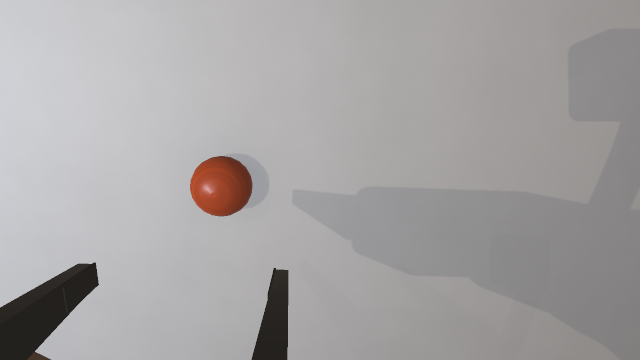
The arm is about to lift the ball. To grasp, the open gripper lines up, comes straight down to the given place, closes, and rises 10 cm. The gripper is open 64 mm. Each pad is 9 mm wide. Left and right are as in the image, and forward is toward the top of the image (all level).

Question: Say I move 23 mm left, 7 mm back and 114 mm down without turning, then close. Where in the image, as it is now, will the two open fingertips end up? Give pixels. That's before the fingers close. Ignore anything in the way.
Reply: [162, 196] and [259, 199]

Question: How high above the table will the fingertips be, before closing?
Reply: 46 mm

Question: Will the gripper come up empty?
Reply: Yes.

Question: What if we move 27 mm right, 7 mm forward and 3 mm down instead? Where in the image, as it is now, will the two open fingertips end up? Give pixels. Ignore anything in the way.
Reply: [172, 252] and [346, 258]

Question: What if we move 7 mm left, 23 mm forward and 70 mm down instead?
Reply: [153, 167] and [273, 172]

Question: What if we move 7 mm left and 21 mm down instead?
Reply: [109, 248] and [262, 252]

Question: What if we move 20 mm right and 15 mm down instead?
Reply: [169, 254] and [328, 259]

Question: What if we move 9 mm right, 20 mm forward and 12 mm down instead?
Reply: [130, 209] and [298, 214]

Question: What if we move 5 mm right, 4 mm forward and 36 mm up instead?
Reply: [36, 328] and [276, 334]

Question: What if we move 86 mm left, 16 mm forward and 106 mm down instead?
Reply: [53, 165] and [156, 169]
